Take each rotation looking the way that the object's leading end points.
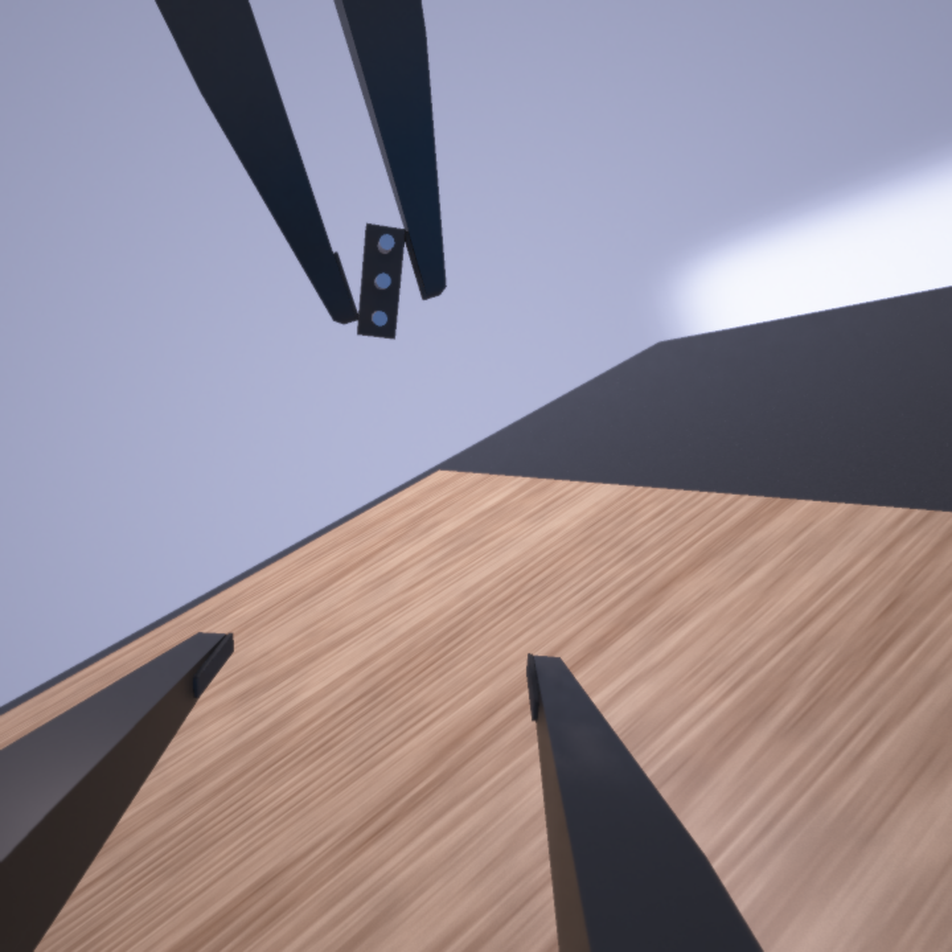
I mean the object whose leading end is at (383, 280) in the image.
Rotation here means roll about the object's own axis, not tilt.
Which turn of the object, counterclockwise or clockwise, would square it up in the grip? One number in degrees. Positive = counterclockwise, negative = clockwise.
-24
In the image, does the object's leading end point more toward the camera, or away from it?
toward
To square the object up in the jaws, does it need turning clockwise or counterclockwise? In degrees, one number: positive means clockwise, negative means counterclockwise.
24
